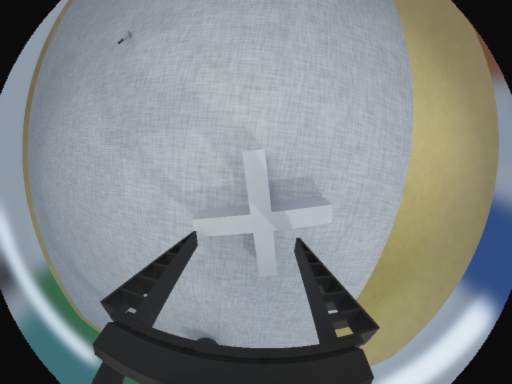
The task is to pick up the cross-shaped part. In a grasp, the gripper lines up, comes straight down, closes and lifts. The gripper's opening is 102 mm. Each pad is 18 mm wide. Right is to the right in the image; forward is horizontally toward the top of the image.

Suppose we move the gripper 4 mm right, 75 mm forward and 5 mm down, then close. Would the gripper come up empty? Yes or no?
Yes

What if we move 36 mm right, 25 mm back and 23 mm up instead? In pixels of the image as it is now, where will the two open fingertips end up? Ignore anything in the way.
[228, 273] and [329, 274]

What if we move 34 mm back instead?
[201, 263] and [291, 269]
